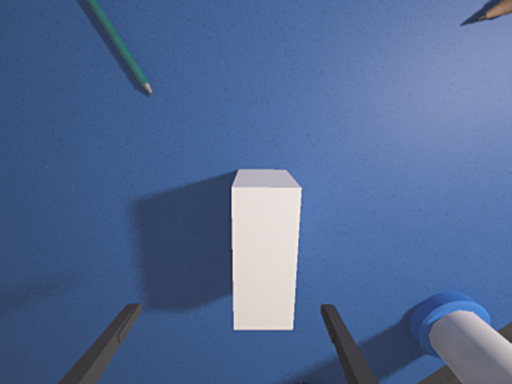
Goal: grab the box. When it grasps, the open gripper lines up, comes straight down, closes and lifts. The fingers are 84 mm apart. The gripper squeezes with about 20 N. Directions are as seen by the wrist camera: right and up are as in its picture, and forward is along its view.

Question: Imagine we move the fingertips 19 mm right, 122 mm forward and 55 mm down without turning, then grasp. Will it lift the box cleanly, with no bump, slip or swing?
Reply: Yes.

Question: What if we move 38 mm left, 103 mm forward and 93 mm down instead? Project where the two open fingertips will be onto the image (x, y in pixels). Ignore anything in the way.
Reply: (155, 353) and (247, 353)

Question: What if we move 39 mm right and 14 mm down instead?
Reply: (225, 337) and (403, 337)
